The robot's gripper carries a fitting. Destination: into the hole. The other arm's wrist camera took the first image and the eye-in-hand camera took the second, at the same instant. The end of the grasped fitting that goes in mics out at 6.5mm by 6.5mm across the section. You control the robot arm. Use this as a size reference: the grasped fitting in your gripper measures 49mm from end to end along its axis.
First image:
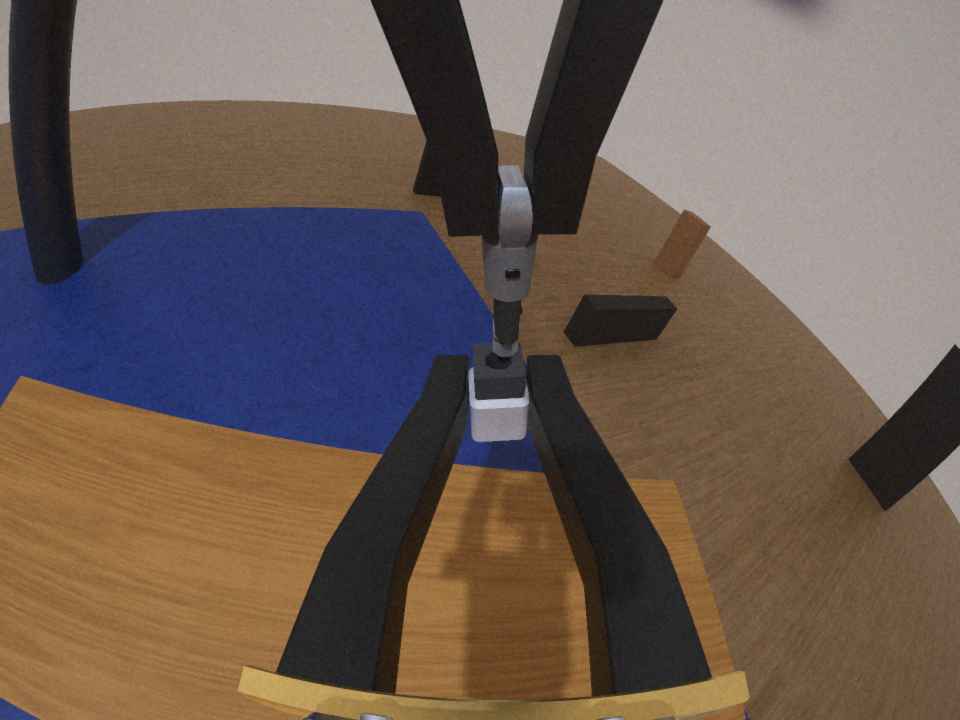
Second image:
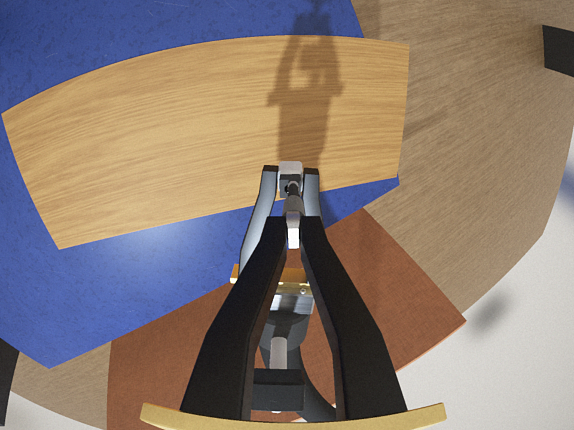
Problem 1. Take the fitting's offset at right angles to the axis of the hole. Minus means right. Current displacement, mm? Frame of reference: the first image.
-1.7 mm

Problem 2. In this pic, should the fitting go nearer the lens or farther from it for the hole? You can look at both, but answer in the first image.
Nearer

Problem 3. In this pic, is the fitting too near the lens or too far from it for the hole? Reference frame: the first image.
Too far

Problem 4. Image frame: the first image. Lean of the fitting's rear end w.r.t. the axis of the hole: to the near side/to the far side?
Near side

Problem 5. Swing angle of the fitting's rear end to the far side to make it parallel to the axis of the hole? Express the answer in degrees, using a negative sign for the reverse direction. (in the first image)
2
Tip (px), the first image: (505, 348)
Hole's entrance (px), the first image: (498, 359)
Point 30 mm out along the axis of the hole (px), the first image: (499, 262)
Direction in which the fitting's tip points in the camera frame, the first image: [0.01, 0.70, 0.72]
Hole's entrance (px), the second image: (290, 189)
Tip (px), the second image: (293, 185)
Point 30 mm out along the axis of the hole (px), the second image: (289, 216)
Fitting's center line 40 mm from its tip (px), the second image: (293, 226)
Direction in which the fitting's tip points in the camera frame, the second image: [0.02, -0.60, 0.80]
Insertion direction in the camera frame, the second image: [0.02, -0.57, 0.82]
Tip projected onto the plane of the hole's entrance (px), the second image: (293, 184)
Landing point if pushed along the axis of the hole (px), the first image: (505, 351)
